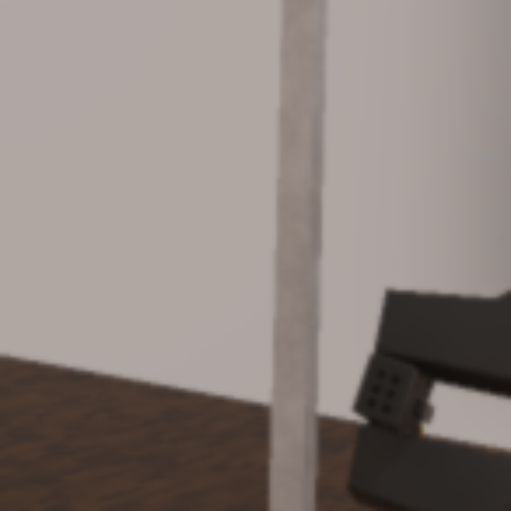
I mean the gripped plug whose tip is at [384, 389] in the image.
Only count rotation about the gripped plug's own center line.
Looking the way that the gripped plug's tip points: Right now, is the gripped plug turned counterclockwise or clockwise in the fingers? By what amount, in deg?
Counterclockwise, 8°

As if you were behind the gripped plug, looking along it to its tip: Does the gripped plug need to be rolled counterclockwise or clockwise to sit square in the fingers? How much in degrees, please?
Clockwise, 8°

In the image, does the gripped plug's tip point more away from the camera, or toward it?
Toward

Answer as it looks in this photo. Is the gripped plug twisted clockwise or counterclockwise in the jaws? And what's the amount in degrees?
Clockwise, 8°

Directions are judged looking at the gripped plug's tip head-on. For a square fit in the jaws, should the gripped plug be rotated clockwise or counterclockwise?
Counterclockwise
